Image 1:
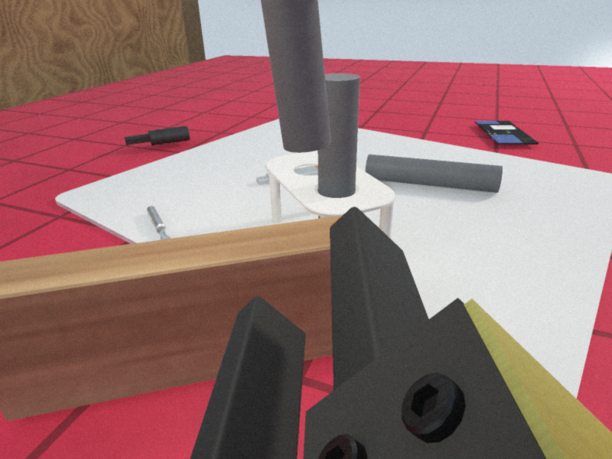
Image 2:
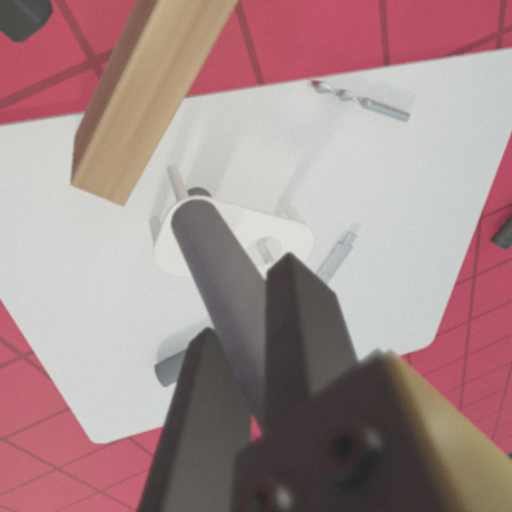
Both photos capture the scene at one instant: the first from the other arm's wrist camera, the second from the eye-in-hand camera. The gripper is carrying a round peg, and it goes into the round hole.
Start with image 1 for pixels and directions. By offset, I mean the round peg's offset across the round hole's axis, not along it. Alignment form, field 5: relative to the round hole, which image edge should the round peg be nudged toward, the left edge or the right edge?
Right edge
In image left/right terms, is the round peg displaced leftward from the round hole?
Yes
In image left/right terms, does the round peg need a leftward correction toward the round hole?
No
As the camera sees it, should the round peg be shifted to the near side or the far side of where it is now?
the far side
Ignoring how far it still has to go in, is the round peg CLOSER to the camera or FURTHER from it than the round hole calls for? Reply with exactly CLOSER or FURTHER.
CLOSER
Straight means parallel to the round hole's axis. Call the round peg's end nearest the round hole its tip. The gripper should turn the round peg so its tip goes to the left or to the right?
So the tip goes to the left.
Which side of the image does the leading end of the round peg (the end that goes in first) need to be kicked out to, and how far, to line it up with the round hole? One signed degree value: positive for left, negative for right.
6°
